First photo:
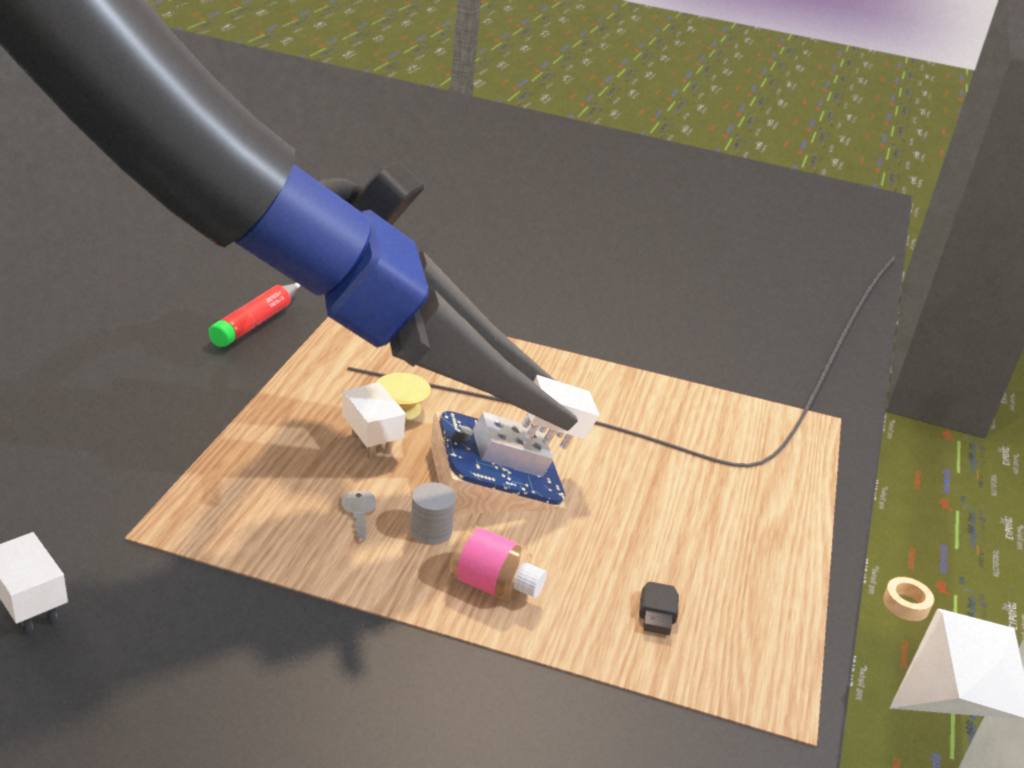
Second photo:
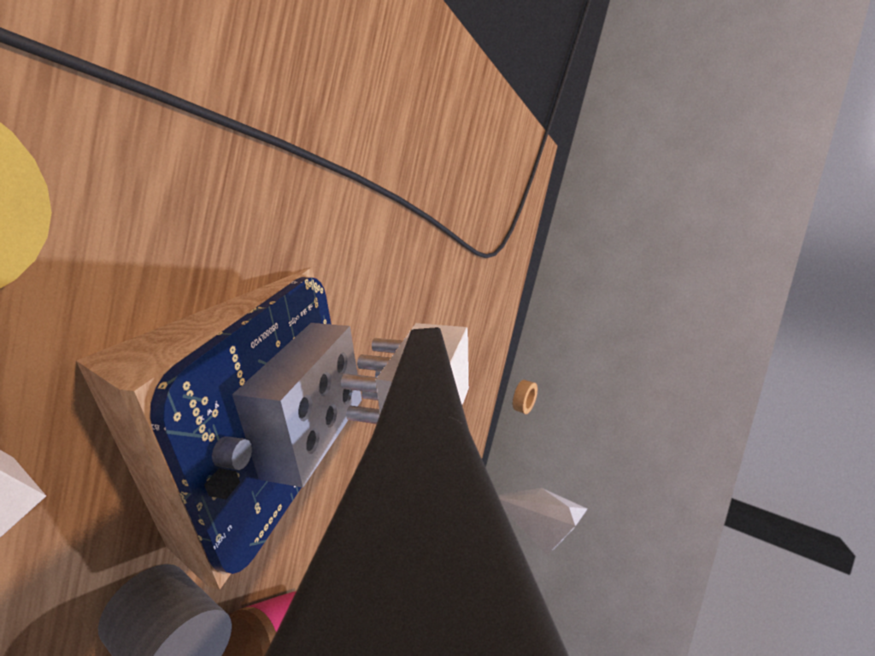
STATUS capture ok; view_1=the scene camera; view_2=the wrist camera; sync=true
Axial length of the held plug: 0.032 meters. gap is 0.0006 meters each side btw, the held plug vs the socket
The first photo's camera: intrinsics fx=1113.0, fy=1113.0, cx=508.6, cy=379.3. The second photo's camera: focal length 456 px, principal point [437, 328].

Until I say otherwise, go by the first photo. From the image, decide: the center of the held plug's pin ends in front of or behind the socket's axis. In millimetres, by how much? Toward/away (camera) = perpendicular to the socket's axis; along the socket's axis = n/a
6.6 mm behind
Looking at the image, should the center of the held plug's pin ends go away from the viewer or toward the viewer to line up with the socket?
Toward
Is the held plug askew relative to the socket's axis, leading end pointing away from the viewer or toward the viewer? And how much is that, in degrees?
0.4° away
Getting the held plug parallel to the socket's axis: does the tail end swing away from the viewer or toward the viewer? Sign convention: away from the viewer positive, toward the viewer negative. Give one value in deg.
0.4
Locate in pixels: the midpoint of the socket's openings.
[517, 435]
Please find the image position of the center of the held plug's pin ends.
[543, 436]
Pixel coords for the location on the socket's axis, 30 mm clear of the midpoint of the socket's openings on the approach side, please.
[540, 396]
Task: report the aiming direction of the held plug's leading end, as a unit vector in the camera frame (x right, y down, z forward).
[-0.43, 0.79, 0.44]
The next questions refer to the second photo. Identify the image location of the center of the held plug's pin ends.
[362, 376]
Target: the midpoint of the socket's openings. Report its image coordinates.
[328, 400]
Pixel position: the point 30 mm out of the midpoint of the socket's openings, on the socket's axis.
[421, 411]
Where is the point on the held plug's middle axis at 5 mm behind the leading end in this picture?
[376, 378]
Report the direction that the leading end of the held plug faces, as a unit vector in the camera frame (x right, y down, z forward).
[-0.96, -0.08, 0.25]
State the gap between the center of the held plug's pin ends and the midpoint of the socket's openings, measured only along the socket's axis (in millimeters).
4.7
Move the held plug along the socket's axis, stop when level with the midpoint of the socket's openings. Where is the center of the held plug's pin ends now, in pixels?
[349, 375]
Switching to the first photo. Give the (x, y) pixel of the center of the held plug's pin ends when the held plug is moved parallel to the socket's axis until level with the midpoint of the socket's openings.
[540, 442]
